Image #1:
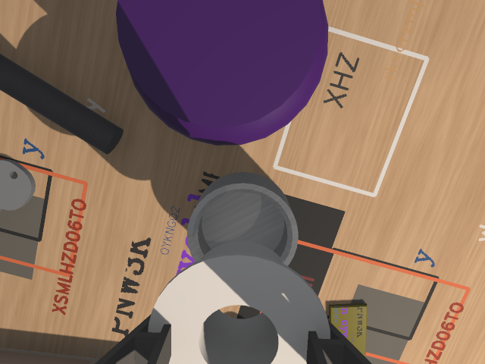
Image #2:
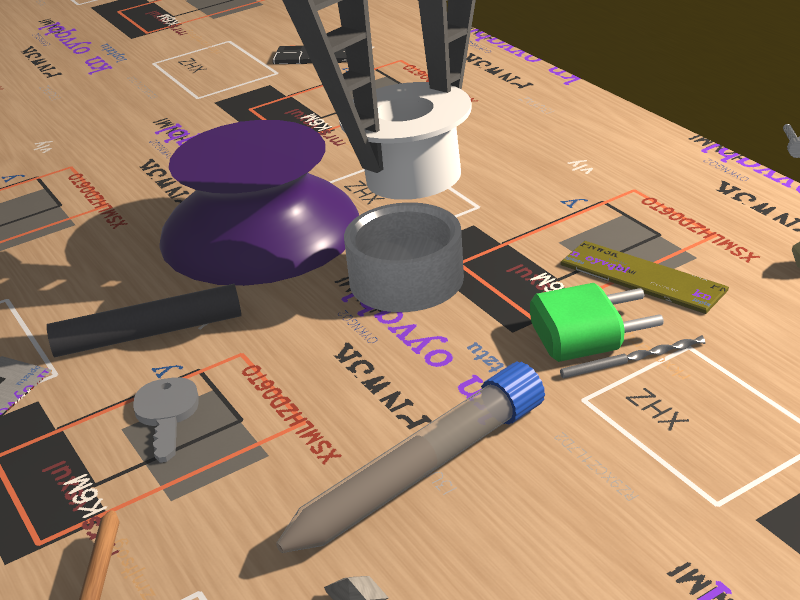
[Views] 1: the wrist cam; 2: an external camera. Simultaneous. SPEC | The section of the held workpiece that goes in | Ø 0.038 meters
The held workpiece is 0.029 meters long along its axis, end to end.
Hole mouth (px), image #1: [242, 237]
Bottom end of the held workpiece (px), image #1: [241, 290]
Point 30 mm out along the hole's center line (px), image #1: [241, 269]
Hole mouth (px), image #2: [402, 231]
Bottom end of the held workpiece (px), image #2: [413, 176]
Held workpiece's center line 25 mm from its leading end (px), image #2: [406, 119]
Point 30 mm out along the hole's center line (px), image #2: [396, 168]
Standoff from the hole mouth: 0.0288 m
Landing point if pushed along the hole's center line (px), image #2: [418, 238]
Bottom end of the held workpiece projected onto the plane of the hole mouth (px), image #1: [242, 255]

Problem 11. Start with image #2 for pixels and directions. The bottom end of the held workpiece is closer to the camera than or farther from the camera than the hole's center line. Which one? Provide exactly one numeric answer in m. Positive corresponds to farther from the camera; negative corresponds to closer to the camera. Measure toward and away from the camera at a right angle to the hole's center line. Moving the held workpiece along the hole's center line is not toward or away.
-0.0061

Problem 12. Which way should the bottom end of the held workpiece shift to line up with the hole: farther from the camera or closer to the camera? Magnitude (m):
Farther, 0.0061 m

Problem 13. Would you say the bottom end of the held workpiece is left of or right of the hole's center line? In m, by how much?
Right, 0.0064 m

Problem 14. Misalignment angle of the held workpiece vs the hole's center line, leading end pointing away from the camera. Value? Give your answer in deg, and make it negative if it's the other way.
-1.5

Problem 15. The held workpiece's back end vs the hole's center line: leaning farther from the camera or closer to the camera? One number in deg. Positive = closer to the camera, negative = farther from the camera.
-1.5

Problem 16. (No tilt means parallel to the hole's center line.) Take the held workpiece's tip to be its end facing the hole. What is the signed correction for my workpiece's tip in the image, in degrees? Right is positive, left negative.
-2.7°
